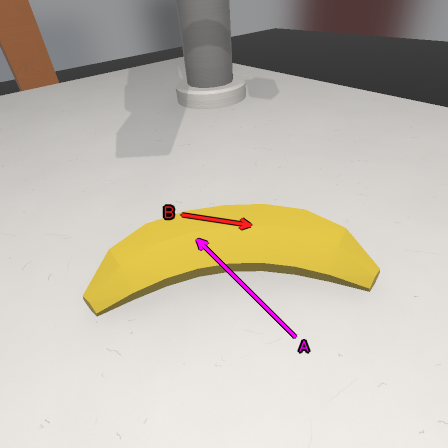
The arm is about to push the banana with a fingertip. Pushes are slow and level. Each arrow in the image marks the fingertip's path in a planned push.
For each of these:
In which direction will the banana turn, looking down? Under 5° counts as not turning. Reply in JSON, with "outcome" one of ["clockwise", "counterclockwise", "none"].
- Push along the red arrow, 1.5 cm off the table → {"outcome": "clockwise"}
